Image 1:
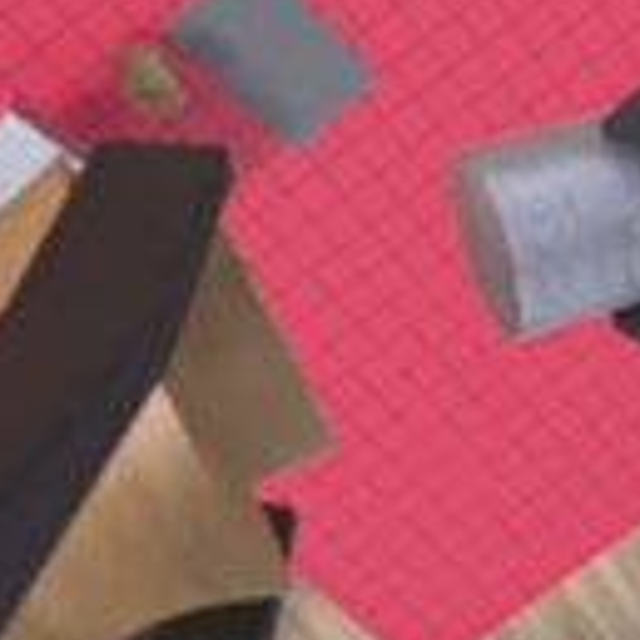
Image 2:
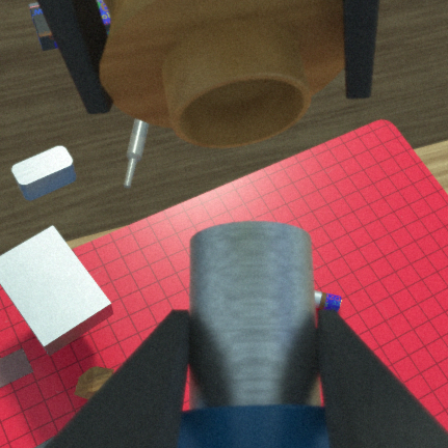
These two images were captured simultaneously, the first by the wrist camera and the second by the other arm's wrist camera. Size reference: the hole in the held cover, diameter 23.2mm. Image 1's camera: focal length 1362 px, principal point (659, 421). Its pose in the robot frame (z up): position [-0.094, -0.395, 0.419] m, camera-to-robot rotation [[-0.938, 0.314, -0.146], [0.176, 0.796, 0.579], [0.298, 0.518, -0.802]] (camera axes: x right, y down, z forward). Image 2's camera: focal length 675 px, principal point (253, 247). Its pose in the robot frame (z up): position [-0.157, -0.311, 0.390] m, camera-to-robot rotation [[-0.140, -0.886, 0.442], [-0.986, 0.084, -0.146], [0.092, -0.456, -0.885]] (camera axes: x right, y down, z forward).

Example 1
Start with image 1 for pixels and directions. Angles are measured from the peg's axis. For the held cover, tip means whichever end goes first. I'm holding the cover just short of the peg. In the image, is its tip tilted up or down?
Up
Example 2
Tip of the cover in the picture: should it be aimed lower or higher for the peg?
lower
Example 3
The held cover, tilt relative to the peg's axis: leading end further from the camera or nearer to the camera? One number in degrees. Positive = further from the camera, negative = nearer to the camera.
-4
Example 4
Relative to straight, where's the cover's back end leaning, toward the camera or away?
It's leaning away from the camera.
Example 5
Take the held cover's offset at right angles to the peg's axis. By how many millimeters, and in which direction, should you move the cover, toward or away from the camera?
2.7 mm away from the camera
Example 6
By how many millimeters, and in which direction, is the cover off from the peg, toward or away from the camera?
2.7 mm toward the camera
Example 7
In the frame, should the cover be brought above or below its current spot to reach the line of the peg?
Above
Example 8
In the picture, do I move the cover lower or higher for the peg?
Move it higher in the picture.
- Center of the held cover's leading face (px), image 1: (280, 331)
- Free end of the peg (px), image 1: (483, 245)
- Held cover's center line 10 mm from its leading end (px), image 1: (187, 375)
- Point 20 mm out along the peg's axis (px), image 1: (301, 296)
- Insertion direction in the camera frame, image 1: [0.90, -0.30, 0.32]
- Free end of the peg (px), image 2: (250, 242)
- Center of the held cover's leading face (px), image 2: (242, 114)
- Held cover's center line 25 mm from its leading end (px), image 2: (216, 1)
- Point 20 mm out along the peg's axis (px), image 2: (247, 141)
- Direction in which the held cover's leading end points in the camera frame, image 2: [0.20, 0.93, -0.30]
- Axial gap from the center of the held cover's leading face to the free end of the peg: 23.4 mm
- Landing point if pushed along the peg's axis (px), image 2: (245, 235)
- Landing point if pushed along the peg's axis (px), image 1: (496, 269)
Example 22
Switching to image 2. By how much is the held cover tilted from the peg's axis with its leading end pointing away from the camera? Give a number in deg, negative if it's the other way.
1
